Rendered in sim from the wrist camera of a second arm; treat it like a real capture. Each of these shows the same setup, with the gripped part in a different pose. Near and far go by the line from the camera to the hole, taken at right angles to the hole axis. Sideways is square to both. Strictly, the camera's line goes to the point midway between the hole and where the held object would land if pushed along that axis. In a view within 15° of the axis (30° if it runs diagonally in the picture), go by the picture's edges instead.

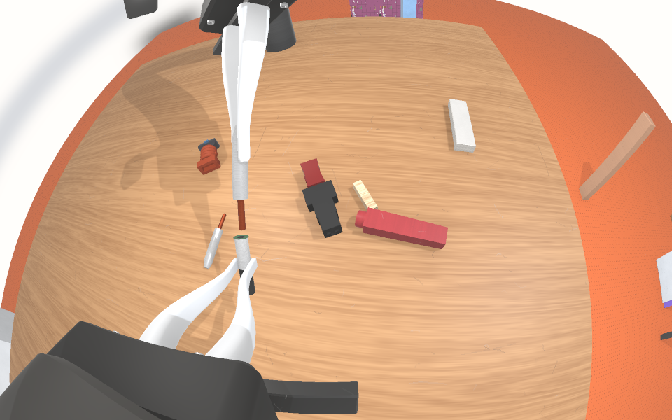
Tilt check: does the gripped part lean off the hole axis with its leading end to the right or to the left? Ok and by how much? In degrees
Left, 2°
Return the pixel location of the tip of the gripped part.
[242, 229]
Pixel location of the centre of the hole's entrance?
[241, 237]
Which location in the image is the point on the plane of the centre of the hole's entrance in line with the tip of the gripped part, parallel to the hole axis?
[243, 236]
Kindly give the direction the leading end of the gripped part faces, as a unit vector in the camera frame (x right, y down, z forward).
[-0.01, 0.99, 0.17]
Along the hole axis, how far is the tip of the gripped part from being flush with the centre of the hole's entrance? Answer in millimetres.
3.9 mm

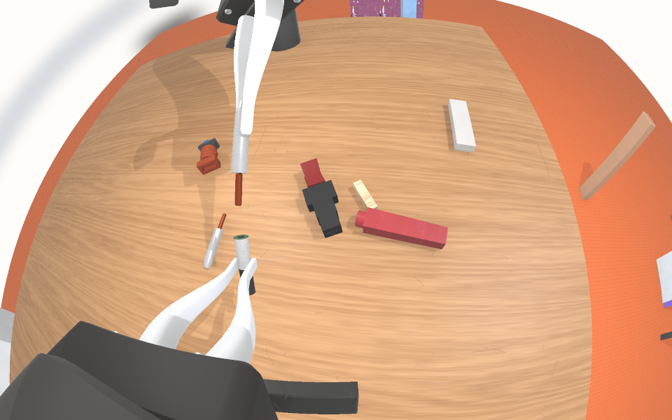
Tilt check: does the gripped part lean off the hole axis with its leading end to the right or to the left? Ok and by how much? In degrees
Left, 6°
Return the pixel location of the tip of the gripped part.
[238, 205]
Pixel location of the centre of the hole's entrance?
[241, 237]
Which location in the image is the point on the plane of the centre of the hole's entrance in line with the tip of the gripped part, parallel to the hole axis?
[241, 237]
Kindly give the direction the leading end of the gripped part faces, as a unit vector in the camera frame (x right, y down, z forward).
[-0.04, 1.00, 0.08]
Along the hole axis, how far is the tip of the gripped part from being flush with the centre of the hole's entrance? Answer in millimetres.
18.5 mm

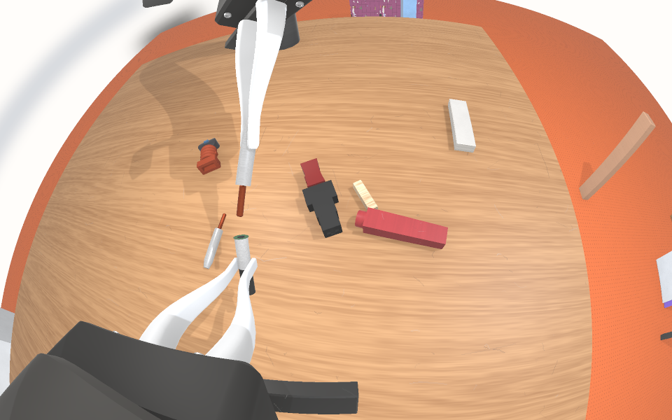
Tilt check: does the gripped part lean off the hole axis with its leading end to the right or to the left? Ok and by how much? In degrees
Left, 11°
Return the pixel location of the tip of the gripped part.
[239, 216]
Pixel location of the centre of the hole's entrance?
[241, 237]
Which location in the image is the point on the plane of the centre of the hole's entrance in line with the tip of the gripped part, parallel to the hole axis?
[241, 235]
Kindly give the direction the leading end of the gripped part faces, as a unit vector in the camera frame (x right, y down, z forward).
[-0.14, 0.99, 0.09]
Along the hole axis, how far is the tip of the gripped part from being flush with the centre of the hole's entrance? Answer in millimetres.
11.5 mm

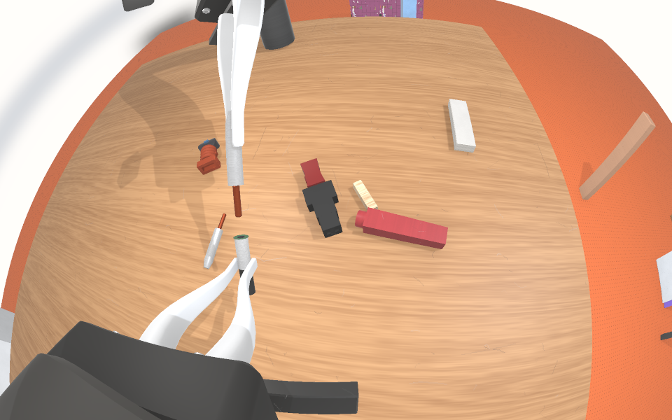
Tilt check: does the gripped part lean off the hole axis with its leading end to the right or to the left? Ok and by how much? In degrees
0°
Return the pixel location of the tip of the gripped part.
[238, 216]
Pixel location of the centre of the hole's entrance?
[241, 237]
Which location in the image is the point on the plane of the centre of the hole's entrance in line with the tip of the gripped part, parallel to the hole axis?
[241, 237]
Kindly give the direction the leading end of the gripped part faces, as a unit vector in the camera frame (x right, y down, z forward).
[0.02, 0.98, 0.21]
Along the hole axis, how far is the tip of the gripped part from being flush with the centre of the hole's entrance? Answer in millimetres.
11.9 mm

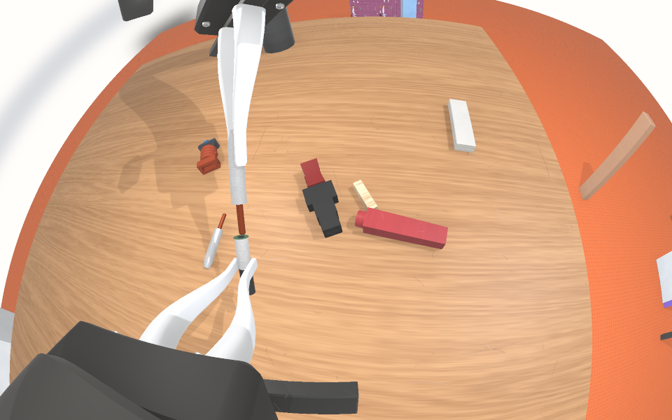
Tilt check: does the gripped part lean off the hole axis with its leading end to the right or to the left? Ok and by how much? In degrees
0°
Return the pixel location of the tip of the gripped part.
[242, 234]
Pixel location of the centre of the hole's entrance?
[241, 237]
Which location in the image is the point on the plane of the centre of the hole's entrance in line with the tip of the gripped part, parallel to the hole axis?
[242, 236]
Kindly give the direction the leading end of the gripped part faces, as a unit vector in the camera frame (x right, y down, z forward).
[0.02, 0.98, 0.21]
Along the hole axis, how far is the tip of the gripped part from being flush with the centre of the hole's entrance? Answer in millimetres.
1.5 mm

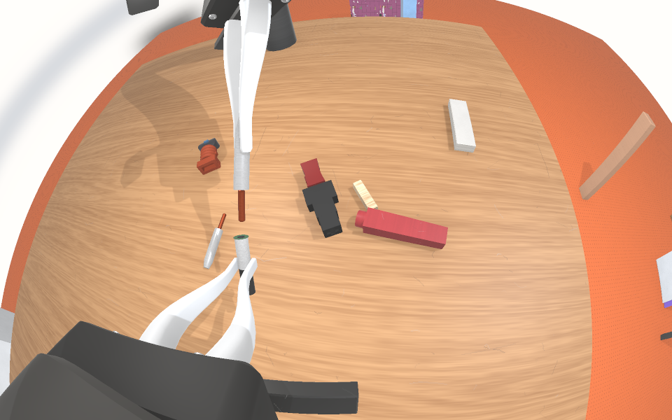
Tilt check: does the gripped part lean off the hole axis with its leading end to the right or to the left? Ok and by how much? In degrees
Left, 4°
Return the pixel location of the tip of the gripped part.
[241, 221]
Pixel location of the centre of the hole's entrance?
[241, 237]
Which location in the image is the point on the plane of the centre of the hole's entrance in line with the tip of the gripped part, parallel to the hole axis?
[243, 236]
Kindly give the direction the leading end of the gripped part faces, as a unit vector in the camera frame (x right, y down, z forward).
[-0.03, 0.99, 0.13]
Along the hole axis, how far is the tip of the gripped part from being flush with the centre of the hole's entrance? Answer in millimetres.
9.0 mm

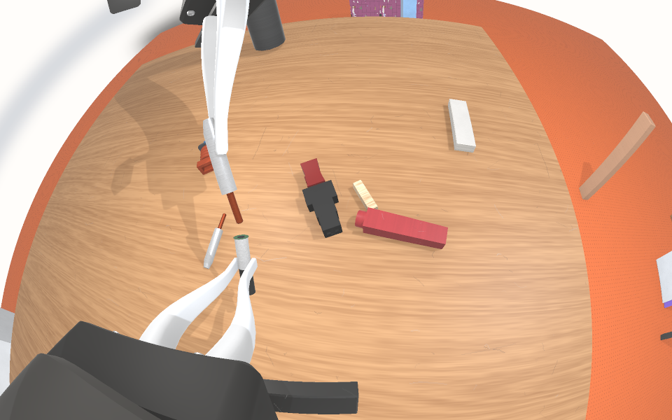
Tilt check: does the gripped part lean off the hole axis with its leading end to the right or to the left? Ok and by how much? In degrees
Right, 14°
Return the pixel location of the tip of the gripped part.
[240, 222]
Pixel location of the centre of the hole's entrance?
[241, 237]
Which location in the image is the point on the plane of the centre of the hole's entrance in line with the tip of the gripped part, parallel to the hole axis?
[242, 239]
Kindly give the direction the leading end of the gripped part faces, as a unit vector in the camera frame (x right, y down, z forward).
[0.25, 0.93, 0.29]
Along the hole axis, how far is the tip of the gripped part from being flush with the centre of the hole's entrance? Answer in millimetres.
9.4 mm

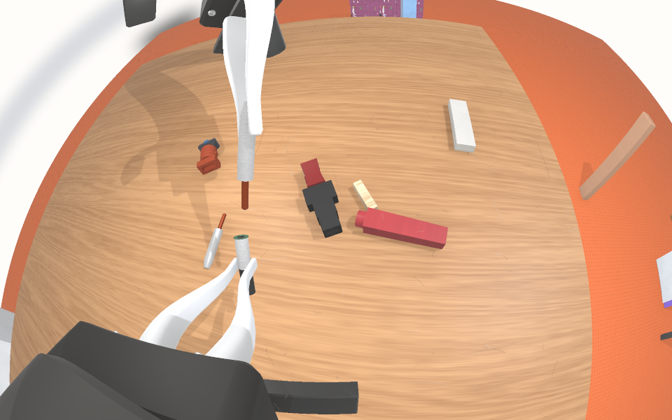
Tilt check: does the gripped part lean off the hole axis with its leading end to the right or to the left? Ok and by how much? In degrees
Left, 5°
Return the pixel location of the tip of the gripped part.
[244, 208]
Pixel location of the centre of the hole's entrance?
[241, 237]
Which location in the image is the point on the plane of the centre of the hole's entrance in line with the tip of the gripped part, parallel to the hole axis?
[247, 235]
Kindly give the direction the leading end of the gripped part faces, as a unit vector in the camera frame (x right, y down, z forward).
[-0.15, 0.90, 0.42]
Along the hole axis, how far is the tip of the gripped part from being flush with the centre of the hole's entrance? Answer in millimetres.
16.0 mm
